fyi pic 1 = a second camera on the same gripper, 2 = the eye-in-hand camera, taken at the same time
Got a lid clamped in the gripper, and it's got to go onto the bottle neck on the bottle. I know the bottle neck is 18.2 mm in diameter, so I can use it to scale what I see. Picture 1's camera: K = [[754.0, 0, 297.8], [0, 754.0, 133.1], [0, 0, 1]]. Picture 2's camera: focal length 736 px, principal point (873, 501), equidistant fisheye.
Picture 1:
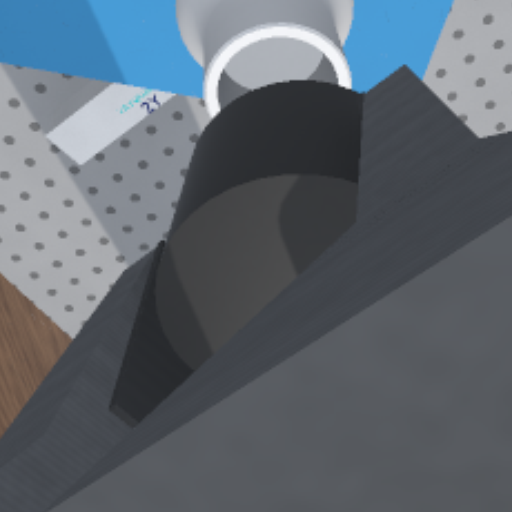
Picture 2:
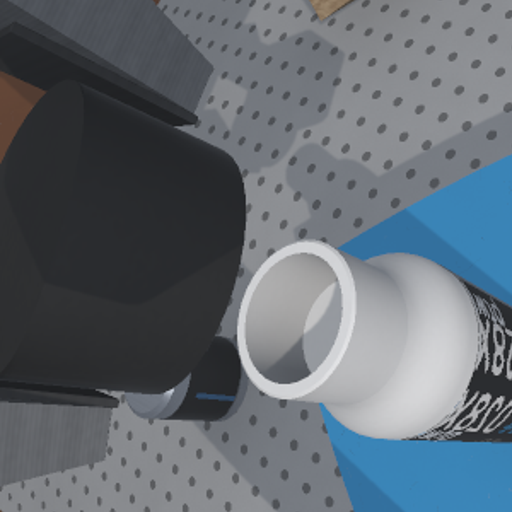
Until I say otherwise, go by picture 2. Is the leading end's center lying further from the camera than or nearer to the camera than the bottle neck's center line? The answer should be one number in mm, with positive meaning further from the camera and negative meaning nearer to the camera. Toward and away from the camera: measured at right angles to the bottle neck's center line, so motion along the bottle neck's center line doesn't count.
0.5
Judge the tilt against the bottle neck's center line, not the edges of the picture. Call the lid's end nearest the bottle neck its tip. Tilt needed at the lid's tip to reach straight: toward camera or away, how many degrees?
Away, 10°
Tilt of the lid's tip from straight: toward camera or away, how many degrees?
Toward, 10°
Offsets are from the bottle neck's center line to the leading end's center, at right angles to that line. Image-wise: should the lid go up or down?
Down
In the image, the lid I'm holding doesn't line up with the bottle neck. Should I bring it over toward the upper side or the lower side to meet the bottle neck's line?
lower
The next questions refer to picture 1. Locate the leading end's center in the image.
(303, 185)
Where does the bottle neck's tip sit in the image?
(278, 92)
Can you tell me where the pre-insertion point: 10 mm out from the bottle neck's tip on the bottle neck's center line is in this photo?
(285, 137)
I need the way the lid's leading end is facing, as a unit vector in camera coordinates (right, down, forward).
[0.01, -0.44, 0.90]
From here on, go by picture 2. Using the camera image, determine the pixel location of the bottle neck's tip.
(291, 317)
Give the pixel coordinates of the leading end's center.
(174, 268)
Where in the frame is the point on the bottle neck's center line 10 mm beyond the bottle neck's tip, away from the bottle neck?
(239, 303)
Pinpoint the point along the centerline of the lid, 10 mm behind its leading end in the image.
(90, 245)
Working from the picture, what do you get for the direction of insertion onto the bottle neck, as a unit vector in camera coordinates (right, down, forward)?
[-0.15, -0.07, 0.99]
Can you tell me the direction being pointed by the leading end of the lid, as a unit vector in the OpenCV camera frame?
[0.02, -0.03, 1.00]
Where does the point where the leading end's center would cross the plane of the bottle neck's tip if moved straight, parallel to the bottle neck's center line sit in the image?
(291, 304)
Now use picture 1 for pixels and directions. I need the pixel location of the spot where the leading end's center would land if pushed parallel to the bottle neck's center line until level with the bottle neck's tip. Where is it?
(285, 83)
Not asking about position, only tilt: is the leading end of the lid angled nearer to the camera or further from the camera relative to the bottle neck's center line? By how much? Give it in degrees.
further, 8°
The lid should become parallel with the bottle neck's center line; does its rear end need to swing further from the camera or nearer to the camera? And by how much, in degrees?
further, 8°
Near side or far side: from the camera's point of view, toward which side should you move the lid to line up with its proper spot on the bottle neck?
Far side
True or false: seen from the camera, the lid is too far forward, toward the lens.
True
